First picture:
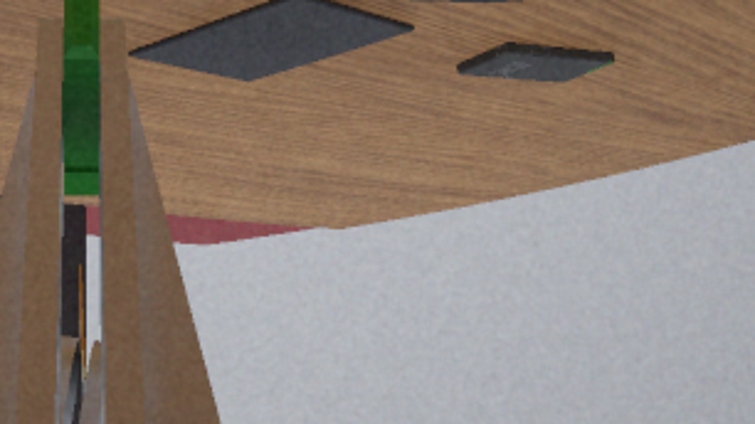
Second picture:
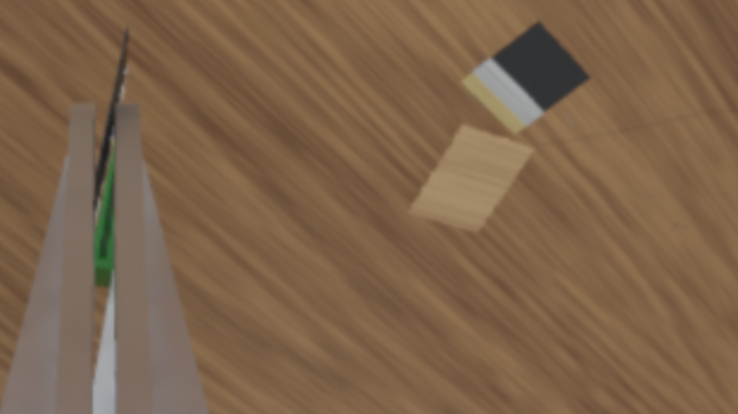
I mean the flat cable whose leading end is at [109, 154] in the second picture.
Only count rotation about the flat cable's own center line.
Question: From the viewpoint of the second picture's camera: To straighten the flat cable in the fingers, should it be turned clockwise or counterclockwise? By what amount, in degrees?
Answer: 11° counterclockwise
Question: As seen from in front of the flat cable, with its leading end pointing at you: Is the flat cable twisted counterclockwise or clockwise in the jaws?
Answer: Counterclockwise
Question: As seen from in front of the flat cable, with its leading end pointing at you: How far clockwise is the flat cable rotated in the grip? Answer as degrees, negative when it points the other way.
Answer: -11
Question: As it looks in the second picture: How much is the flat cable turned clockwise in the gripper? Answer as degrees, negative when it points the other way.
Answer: 11
